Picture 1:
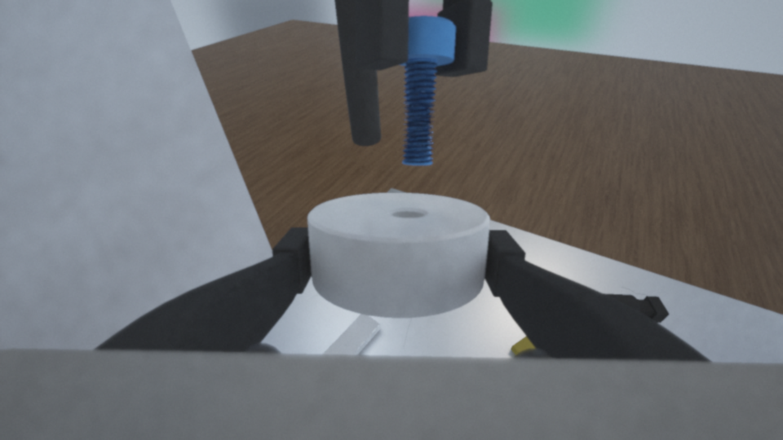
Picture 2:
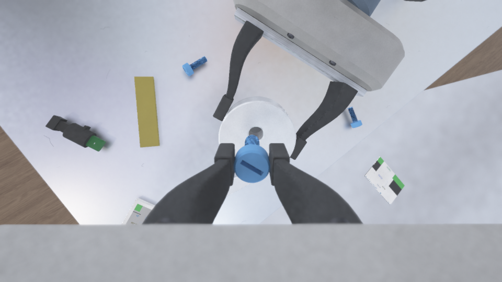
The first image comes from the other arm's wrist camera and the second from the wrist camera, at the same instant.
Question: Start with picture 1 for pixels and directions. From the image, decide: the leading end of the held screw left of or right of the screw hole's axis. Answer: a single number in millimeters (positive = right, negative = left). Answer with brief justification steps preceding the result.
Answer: Tip at (417, 163), screw hole at (407, 212)
Gap along the axis ≈ 15.8 mm
Pushed straight in, it lands at (416, 211)
Its miss has a component of 8.1 px right
Scale that way ≈ 3.03 px/mm
Offset = 8.1 / 3.03 = 2.7 mm
Answer: 2.7
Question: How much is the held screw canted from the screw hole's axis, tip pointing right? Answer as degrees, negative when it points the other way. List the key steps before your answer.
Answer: Tip at (417, 163)
30 mm back along its center line: (420, 60)
If it were straight, that would be at (420, 60)
The difference has a component of 0.7 px right
At about 3.42 px/mm, that's 0.7 / 3.42 = 0.2 mm
Its rear end leans asin(0.2 / 30) = 0° that way
Answer: 0
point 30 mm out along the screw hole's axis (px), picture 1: (409, 116)
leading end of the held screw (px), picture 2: (252, 141)
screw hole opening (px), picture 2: (256, 134)
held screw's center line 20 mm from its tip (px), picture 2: (252, 152)
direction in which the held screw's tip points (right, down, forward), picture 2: [0.01, -0.35, 0.94]
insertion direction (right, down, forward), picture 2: [0.00, -0.35, 0.94]
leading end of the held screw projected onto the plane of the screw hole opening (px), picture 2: (252, 134)
